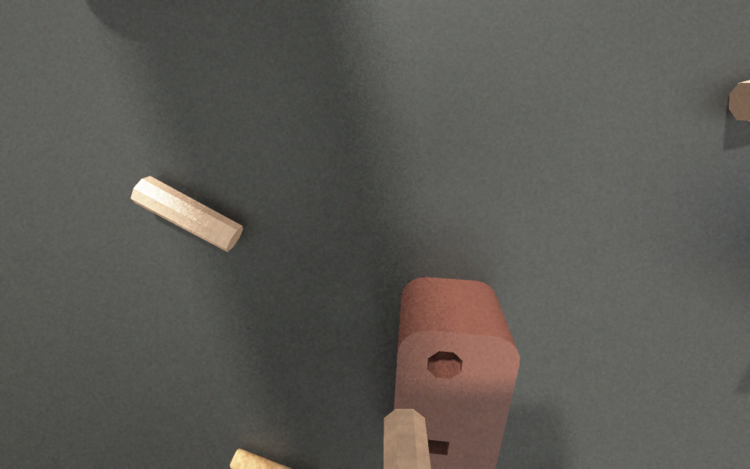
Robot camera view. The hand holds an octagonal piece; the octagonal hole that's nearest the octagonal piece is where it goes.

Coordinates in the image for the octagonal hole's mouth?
[444, 365]
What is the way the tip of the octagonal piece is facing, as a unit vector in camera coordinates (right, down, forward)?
[0.02, -0.34, 0.94]
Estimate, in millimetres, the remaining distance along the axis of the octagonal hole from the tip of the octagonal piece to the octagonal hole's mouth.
17.8 mm
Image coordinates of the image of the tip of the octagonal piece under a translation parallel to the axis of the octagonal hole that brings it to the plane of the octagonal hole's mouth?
[406, 360]
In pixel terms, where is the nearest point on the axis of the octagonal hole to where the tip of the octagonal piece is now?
[451, 430]
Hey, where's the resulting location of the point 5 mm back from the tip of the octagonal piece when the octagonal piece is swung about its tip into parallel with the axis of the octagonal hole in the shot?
[403, 447]
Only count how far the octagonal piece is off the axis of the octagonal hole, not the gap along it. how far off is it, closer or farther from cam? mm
closer, 1.3 mm
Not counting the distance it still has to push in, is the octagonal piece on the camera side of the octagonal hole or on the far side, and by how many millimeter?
On the camera side, 1.3 mm.
